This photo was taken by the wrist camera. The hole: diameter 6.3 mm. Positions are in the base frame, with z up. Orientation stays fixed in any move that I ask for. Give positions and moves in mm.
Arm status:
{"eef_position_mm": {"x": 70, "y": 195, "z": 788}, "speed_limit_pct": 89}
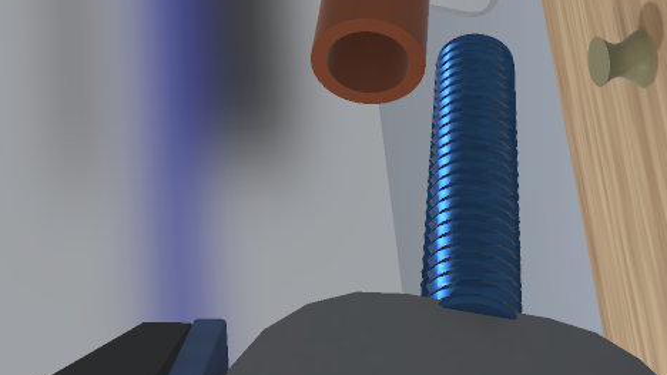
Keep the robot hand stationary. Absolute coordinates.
{"x": 70, "y": 195, "z": 788}
